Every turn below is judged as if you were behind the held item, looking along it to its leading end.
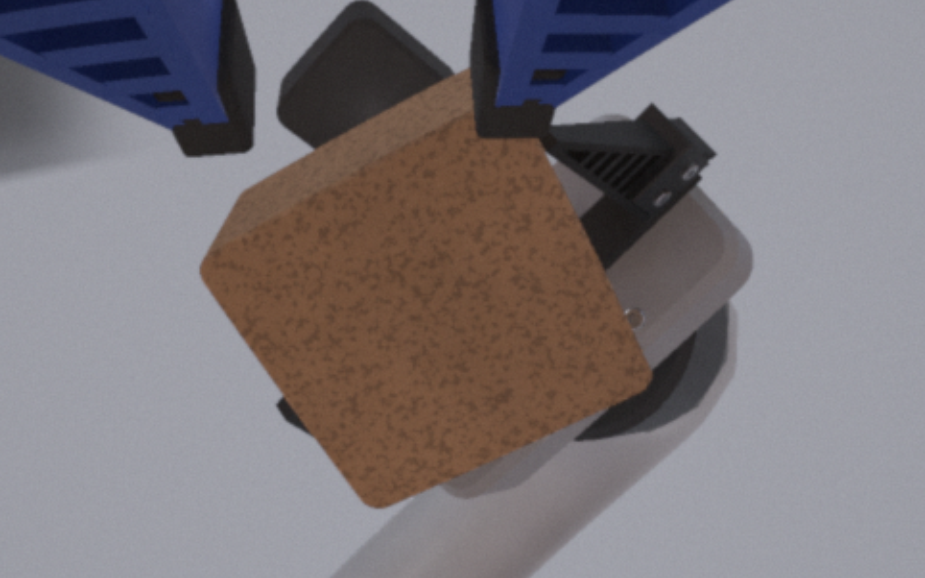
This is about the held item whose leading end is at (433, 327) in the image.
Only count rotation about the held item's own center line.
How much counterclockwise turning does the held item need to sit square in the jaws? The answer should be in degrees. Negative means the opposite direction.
-19
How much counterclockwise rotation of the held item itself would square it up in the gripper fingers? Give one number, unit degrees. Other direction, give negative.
-19
